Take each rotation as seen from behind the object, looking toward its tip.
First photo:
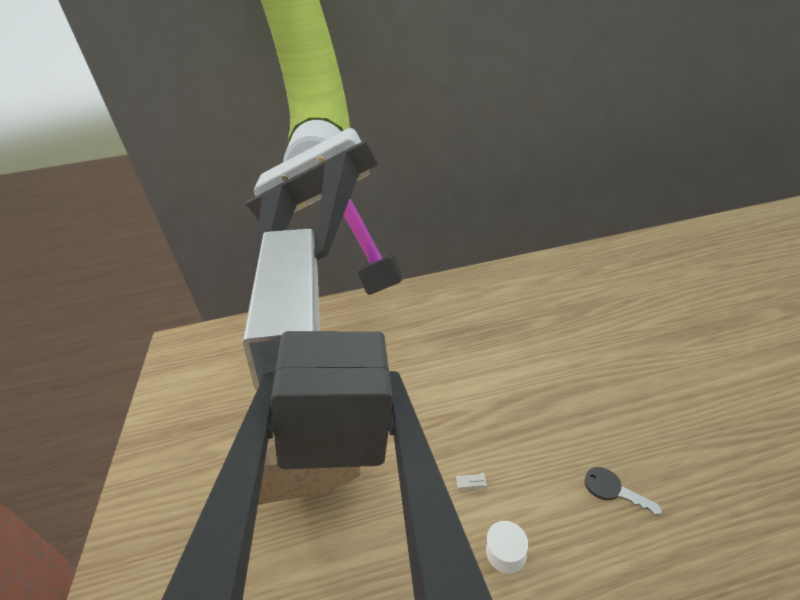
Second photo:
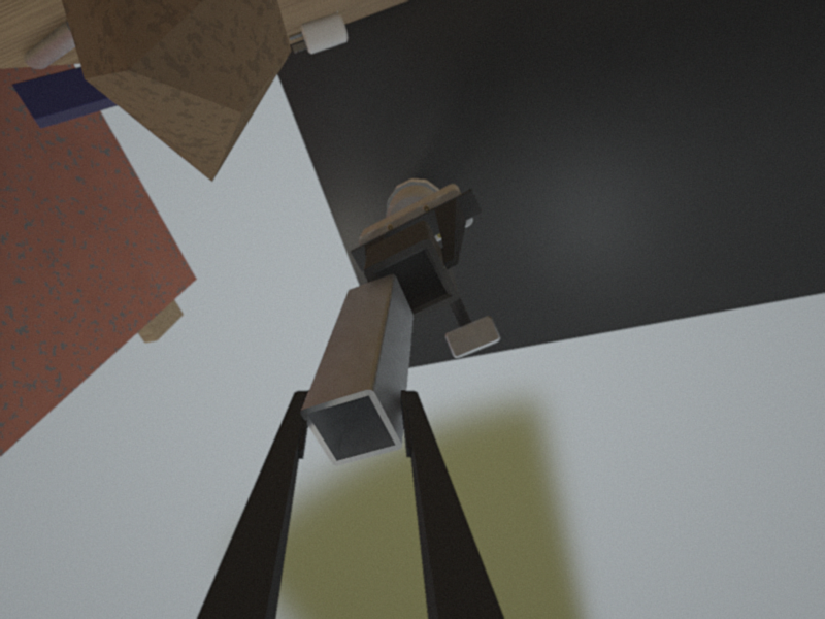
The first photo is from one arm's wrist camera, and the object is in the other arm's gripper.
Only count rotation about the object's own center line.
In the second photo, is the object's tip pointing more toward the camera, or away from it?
Away

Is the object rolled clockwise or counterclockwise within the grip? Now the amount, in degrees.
Counterclockwise, 26°

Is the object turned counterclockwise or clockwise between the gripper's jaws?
Counterclockwise
